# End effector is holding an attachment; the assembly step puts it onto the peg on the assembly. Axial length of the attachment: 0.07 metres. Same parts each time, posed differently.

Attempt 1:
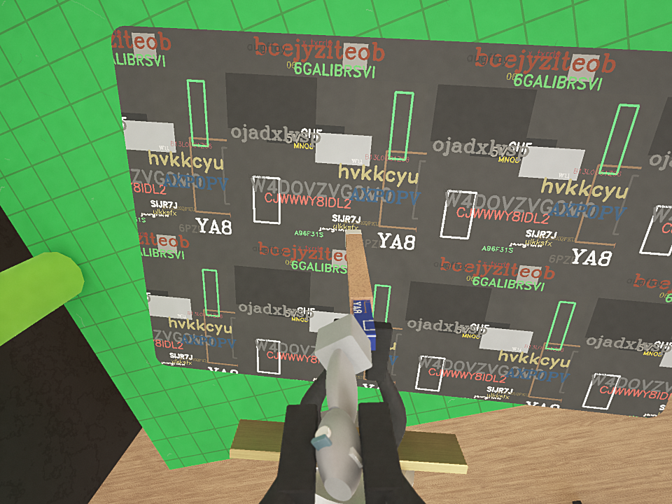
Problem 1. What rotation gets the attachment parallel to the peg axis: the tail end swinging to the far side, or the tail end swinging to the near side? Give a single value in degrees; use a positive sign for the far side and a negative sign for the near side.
0

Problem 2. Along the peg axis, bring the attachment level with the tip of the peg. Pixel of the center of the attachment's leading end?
x=344, y=333

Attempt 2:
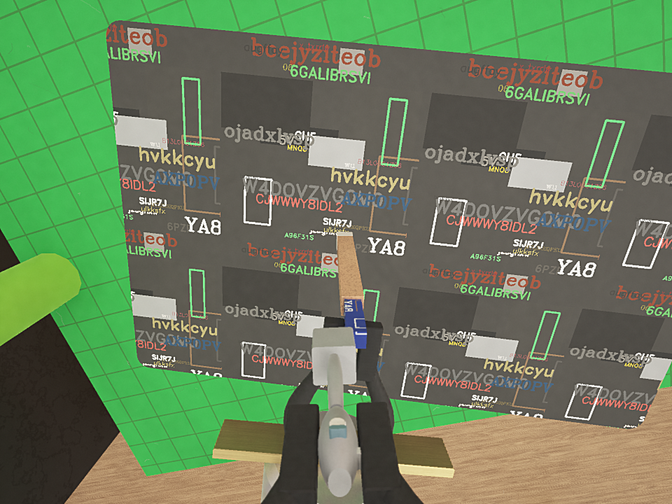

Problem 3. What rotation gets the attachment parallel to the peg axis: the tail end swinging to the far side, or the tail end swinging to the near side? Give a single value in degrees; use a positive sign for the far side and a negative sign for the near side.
5

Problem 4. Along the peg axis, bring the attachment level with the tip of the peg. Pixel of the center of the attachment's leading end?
x=333, y=343

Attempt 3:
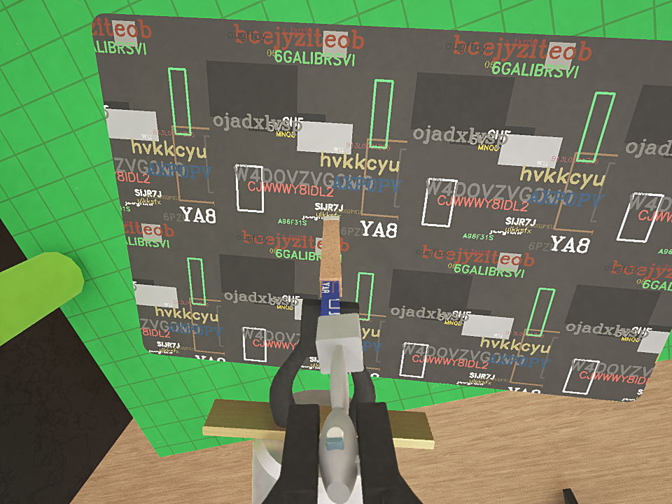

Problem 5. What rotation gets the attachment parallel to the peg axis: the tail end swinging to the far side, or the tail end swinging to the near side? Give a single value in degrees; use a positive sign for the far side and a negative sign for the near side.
-2

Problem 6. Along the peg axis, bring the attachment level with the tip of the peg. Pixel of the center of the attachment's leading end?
x=340, y=318

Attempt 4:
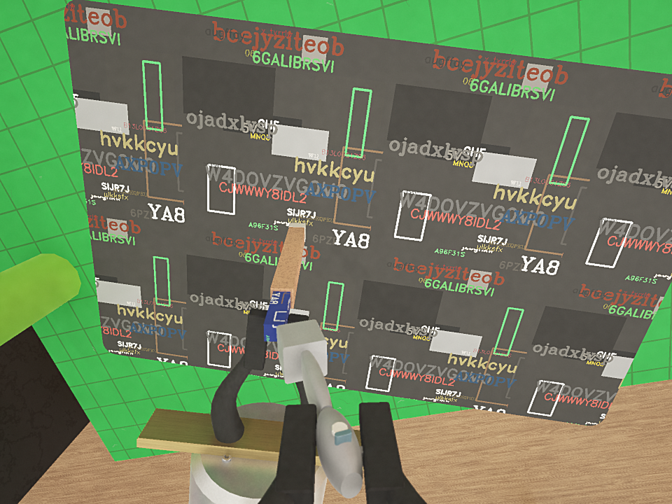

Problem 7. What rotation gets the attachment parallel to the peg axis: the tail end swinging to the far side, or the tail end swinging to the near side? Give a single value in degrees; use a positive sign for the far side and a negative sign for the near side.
4

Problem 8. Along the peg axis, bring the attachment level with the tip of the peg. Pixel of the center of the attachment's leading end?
x=297, y=335

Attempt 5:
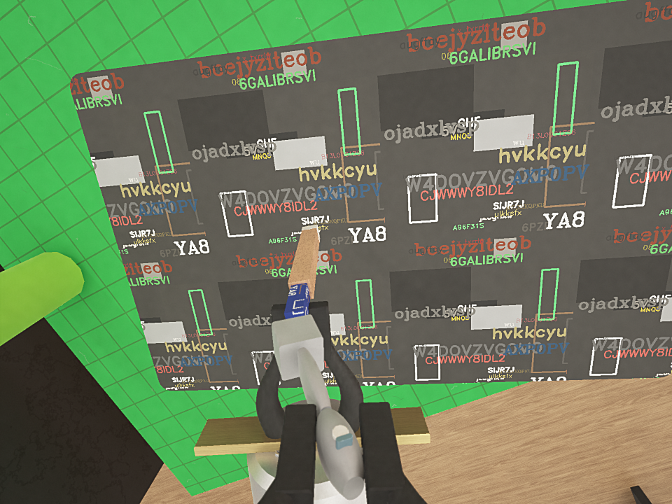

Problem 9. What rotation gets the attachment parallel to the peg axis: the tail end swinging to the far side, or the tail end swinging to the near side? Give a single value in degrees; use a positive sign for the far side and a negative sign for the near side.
-2

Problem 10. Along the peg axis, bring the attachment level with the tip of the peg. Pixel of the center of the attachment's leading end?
x=295, y=320

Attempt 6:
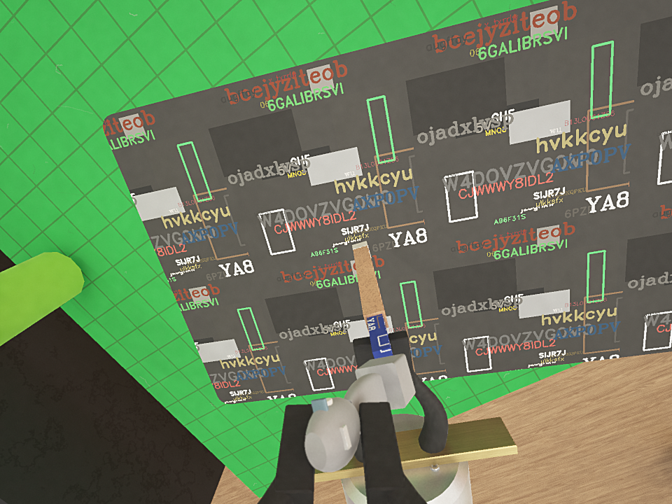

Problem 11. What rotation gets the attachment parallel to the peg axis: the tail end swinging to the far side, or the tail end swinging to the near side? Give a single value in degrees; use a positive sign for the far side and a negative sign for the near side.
28

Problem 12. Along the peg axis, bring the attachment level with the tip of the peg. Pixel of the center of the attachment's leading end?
x=386, y=352

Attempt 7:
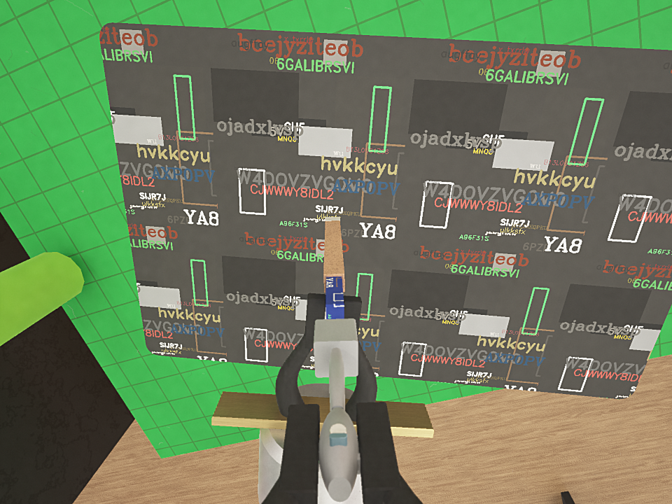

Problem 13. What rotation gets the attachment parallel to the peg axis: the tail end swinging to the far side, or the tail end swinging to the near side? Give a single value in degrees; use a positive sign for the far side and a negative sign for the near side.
0

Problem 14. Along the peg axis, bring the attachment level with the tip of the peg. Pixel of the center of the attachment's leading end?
x=335, y=312

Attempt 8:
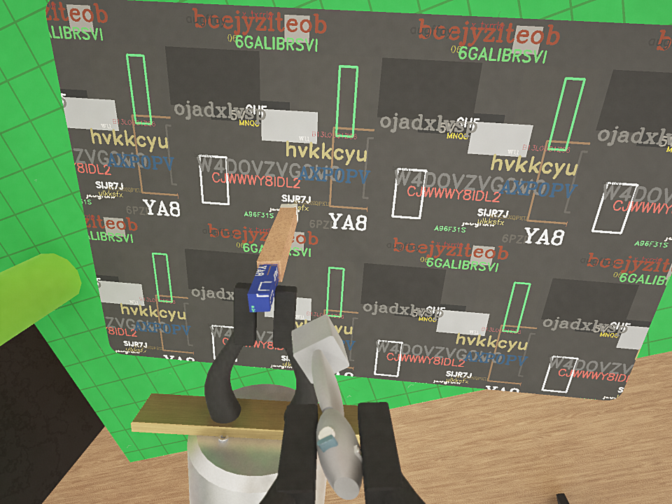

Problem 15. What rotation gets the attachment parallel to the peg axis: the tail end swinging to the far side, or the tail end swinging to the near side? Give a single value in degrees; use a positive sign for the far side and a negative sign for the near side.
2

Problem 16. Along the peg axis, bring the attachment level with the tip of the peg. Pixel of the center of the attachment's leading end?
x=317, y=334
